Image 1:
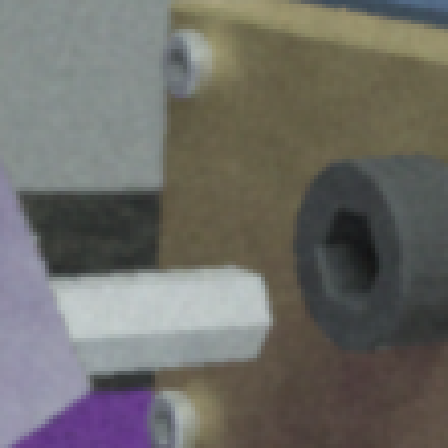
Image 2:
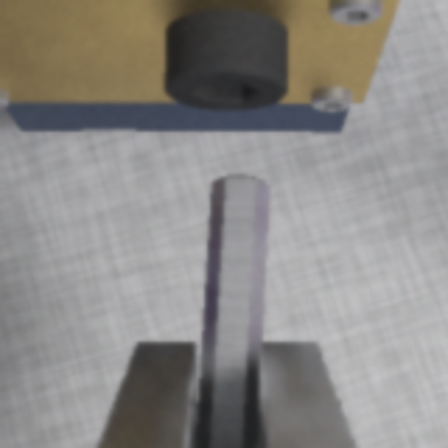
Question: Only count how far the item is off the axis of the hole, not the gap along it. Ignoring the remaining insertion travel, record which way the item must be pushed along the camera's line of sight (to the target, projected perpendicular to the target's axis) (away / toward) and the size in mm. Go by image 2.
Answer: Toward, 3.2 mm
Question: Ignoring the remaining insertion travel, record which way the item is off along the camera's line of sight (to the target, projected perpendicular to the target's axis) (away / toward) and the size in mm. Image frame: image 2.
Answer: Away, 3.2 mm
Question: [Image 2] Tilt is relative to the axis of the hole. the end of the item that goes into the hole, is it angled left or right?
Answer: right
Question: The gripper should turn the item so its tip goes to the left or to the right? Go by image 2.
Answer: So the tip goes to the left.
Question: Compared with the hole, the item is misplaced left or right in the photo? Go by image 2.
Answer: Right
